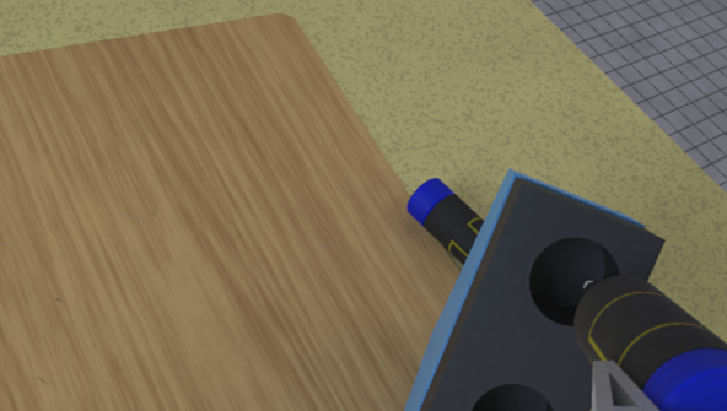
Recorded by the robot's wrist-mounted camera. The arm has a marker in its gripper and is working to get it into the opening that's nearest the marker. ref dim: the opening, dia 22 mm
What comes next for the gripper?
Swing the marker's back end 2.1° left, pivoting on its leading end. Move the marker 2.9 mm left. Then push it straight in.
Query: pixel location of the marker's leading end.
(588, 284)
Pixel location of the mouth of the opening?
(574, 282)
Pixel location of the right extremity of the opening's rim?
(620, 282)
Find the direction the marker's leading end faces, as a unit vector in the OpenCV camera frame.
[0.03, -0.16, 0.99]
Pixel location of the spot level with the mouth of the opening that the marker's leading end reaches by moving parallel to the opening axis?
(586, 282)
